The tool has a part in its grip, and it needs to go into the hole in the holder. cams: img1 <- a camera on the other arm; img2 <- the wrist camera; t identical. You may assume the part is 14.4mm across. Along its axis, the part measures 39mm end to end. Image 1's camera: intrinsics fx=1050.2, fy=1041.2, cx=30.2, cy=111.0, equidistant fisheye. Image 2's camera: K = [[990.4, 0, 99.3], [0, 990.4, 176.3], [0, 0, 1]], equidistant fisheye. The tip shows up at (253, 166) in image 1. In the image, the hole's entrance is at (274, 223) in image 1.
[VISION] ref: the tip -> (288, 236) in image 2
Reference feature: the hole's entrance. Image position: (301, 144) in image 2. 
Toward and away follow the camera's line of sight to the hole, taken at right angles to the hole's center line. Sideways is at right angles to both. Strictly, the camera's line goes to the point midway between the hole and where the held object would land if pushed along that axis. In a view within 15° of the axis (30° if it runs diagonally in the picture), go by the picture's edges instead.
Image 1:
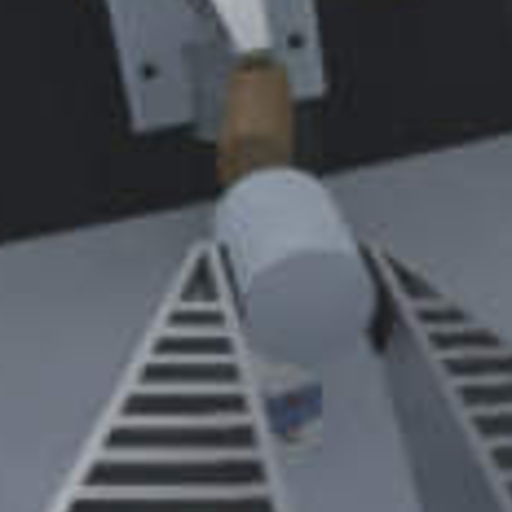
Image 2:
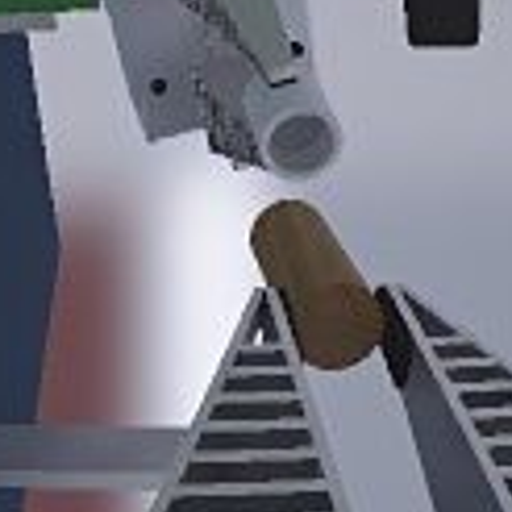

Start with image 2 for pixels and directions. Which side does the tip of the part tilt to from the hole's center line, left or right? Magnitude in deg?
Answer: left, 4.9°
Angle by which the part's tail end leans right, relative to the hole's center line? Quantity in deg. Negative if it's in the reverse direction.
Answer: 4.9
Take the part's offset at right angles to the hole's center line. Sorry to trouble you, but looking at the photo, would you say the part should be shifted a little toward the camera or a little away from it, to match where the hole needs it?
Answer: away
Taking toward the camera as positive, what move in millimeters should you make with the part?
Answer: -7 mm
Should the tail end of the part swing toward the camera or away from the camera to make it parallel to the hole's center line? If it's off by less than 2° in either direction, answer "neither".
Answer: away
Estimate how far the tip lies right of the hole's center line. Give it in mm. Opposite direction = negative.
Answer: -9
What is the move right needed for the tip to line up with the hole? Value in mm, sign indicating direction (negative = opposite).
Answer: 9
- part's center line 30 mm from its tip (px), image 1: (259, 102)
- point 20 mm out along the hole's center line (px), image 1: (251, 167)
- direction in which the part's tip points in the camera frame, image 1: [-0.23, 0.42, -0.88]
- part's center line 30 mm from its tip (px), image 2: (324, 303)
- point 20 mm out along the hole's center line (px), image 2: (320, 190)
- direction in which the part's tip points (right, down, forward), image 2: [-0.01, -0.29, 0.96]
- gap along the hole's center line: 42 mm
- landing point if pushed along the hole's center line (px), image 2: (254, 132)
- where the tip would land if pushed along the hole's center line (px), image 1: (299, 278)
